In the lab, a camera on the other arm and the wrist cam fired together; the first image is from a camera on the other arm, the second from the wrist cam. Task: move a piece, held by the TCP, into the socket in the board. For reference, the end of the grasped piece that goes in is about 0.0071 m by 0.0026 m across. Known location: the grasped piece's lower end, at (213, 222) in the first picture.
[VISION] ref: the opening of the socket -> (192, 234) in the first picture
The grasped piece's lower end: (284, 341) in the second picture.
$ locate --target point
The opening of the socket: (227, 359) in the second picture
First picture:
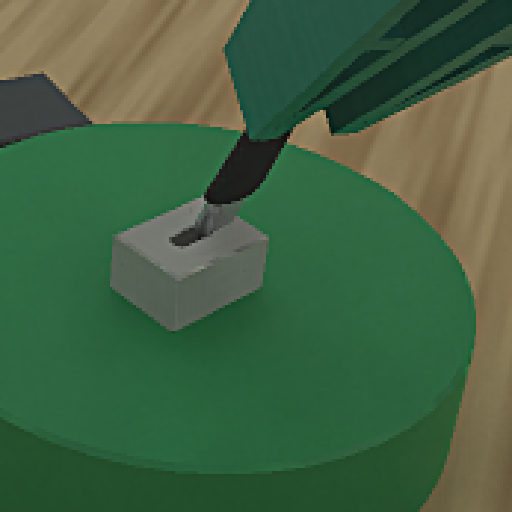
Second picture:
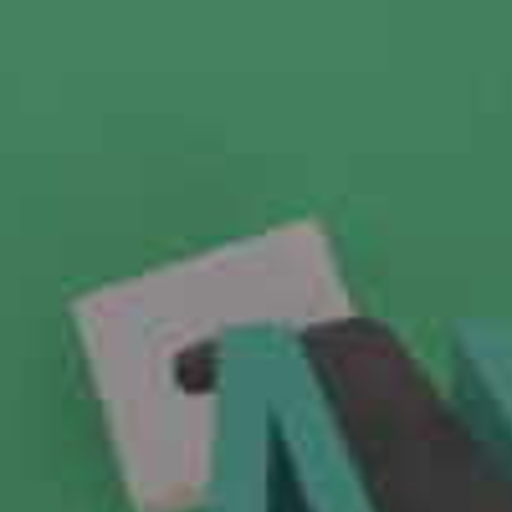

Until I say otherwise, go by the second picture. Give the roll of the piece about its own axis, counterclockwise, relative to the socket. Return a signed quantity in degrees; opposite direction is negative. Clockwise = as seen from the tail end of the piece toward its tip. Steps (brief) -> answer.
Across its tip, its midline runs from (233, 362) to (335, 320)
Matched to the socket, that would run from (232, 359) to (336, 323)
So it's rolled about 3° counterclockwise
Answer: 3
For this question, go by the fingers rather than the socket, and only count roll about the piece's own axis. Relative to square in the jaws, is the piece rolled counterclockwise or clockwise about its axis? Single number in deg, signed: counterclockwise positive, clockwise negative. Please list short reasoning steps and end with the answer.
Across its tip, its midline runs from (233, 362) to (335, 320)
Square in the fingers, that would run from (229, 341) to (339, 341)
So it's rolled about 20° counterclockwise
Answer: 20
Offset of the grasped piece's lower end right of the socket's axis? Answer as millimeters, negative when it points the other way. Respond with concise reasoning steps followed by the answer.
Tip at (284, 341), socket at (227, 359)
Gap along the axis ≈ 0.6 mm
Pushed straight in, it lands at (284, 342)
Its miss has a component of 58.0 px right
Scale that way ≈ 15.9 px/mm
Offset = 58.0 / 15.9 = 3.6 mm
Answer: 3.6
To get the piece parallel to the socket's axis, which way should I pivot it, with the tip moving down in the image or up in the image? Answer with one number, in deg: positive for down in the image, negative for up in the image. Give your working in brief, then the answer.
Tip at (284, 341)
30 mm back along its center line: (387, 469)
If it were straight, that would be at (294, 237)
The difference has a component of 227.2 px down in the image
At about 21.85 px/mm, that's 227.2 / 21.85 = 10.4 mm
Its tail end leans asin(10.4 / 30) = 20° that way, so its tip points up in the image
Answer: 20
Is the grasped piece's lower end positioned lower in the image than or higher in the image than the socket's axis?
higher
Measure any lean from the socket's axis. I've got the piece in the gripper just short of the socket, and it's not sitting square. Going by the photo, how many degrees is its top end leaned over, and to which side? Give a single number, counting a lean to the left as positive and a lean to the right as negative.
-7°
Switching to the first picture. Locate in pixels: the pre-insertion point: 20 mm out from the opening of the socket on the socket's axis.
(207, 105)
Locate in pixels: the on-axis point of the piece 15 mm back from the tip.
(256, 151)
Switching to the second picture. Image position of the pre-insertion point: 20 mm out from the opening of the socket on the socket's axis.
(226, 297)
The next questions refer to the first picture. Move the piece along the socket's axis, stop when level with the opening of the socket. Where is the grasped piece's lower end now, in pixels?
(213, 225)
